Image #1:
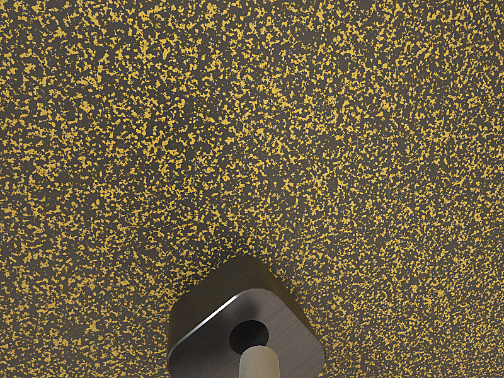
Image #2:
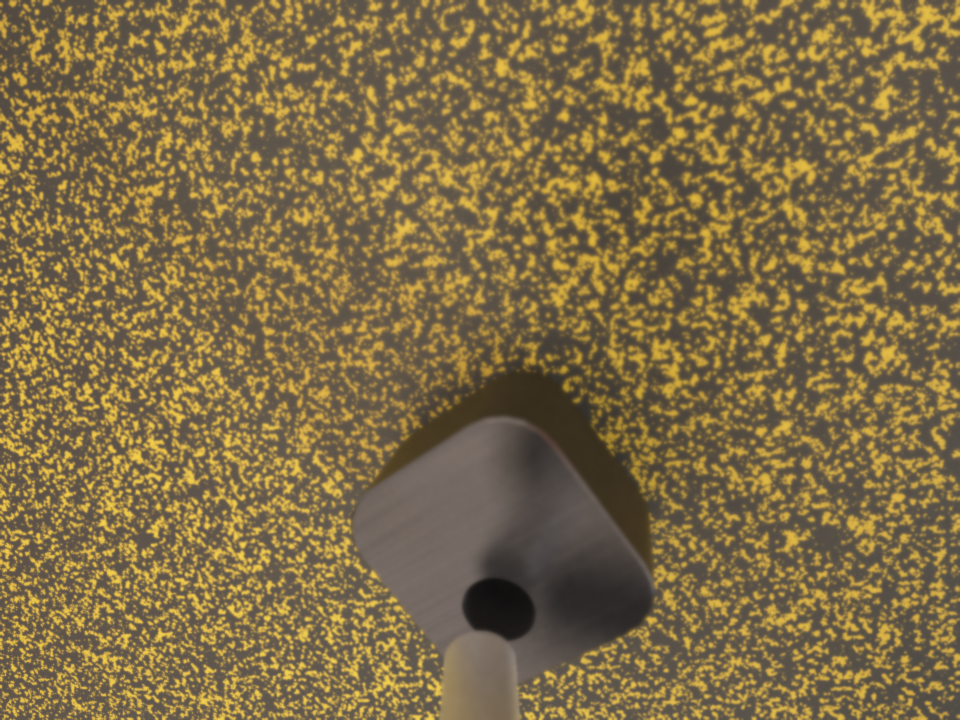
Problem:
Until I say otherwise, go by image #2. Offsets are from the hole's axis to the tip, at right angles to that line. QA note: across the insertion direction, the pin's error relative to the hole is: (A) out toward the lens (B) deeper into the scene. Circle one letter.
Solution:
B
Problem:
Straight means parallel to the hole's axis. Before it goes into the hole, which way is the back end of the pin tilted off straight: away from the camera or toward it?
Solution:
The back end is tilted 4° toward the camera.
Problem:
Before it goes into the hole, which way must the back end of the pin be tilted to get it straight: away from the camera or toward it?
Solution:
The back end must be tilted 4° away from the camera.
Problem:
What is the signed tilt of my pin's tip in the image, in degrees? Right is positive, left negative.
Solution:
-11°
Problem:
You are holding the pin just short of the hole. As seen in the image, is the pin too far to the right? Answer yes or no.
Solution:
No
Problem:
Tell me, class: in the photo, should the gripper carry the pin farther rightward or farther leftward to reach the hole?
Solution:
It should carry it farther rightward.
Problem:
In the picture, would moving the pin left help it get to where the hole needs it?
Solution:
No
